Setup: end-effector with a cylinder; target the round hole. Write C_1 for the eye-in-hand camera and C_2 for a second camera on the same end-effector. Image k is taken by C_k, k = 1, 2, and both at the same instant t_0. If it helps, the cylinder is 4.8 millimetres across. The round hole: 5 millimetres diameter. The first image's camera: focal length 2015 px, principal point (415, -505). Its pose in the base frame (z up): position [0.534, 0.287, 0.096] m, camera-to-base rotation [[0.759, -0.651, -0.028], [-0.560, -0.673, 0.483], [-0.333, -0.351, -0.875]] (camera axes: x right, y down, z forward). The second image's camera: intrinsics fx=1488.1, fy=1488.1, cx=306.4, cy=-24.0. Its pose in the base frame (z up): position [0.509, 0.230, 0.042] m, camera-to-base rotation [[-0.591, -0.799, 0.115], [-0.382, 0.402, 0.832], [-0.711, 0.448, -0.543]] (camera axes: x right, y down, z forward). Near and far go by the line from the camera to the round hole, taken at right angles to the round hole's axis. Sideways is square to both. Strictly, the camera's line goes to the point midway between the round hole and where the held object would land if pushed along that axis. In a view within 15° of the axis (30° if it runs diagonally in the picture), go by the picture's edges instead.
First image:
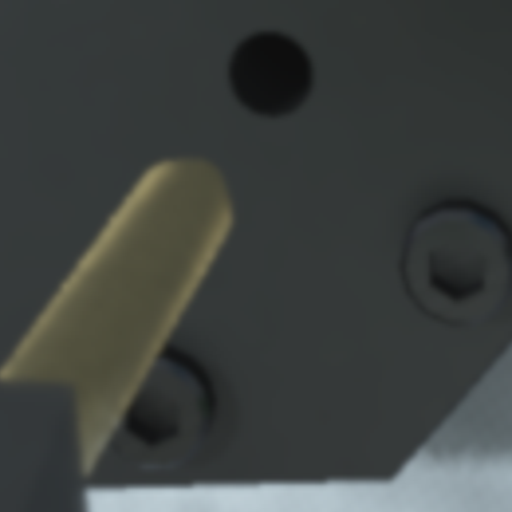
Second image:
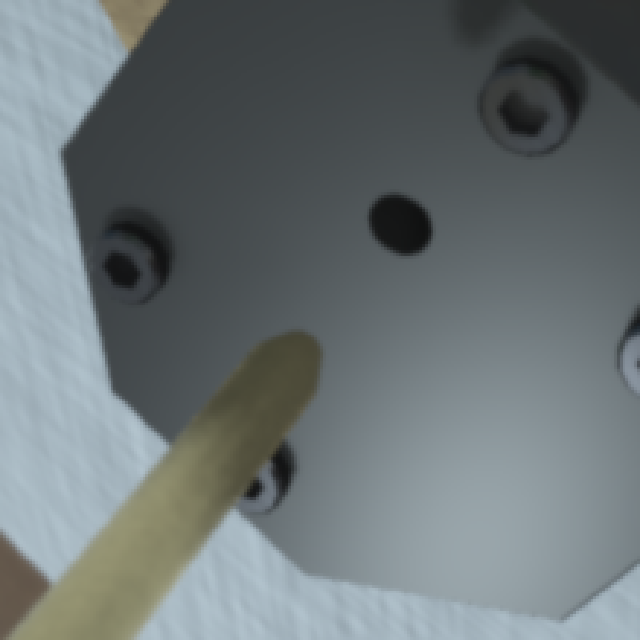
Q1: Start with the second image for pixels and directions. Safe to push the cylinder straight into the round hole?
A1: Yes. It's lined up and straight, so push it straight in.
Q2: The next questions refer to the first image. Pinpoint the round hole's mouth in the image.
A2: (270, 74)
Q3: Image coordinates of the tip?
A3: (197, 187)
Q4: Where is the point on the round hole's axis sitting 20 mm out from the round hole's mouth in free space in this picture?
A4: (182, 209)
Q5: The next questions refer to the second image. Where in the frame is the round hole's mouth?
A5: (400, 224)
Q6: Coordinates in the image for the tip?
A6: (302, 349)
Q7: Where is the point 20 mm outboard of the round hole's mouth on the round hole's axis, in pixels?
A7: (282, 373)
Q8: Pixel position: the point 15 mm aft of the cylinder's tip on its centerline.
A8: (187, 495)
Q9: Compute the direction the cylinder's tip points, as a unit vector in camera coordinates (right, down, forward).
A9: [0.41, -0.31, 0.85]
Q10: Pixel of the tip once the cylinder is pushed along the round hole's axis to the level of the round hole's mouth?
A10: (400, 224)
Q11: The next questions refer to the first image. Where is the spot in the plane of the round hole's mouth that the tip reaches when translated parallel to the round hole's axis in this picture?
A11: (271, 74)
